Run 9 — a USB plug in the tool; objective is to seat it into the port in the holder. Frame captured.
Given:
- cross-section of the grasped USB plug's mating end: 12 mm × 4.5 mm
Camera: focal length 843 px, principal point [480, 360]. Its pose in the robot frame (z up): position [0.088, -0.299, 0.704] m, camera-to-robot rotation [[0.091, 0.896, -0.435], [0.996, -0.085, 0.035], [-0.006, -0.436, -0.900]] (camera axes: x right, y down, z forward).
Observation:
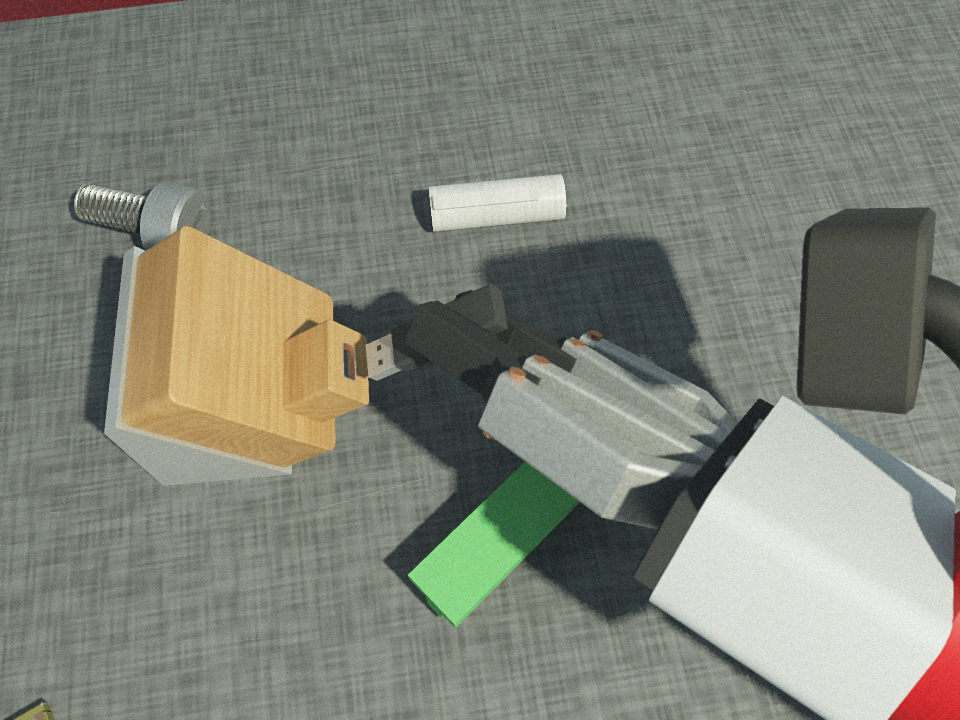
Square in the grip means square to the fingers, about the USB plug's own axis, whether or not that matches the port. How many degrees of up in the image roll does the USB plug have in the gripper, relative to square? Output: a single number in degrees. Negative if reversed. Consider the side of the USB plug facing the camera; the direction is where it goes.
29

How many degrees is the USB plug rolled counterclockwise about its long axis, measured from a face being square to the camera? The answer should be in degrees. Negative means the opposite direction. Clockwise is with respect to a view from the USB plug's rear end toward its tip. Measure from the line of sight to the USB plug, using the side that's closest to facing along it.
-31

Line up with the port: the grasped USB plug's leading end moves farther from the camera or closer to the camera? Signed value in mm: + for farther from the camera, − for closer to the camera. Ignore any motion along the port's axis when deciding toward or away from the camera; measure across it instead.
2

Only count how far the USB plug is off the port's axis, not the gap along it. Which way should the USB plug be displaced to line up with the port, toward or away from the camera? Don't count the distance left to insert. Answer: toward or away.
away

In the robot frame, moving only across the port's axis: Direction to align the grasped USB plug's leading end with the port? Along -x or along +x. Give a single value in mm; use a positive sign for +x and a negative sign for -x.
-4

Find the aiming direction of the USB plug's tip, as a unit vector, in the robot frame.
[0.03, -0.83, -0.56]

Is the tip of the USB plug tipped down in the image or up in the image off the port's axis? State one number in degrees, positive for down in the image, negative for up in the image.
0

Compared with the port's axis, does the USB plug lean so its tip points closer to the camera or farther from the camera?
Closer

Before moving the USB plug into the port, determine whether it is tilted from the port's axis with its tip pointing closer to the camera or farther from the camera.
Closer

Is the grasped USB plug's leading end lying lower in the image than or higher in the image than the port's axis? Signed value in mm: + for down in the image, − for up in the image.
3

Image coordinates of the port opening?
[349, 361]

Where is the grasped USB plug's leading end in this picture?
[371, 362]

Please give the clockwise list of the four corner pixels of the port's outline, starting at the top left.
[343, 342], [354, 347], [355, 380], [343, 376]

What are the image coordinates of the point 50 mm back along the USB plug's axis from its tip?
[496, 307]

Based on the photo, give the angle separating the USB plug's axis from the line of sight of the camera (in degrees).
56°

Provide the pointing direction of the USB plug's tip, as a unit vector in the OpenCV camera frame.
[-0.82, 0.34, 0.46]

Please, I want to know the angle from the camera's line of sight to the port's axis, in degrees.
52°

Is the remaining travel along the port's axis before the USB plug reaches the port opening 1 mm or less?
No

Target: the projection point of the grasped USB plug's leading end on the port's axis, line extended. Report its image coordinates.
[370, 351]

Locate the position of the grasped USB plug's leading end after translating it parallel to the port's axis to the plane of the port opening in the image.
[349, 372]

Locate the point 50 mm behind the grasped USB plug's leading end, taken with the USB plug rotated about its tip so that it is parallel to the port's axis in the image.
[493, 308]
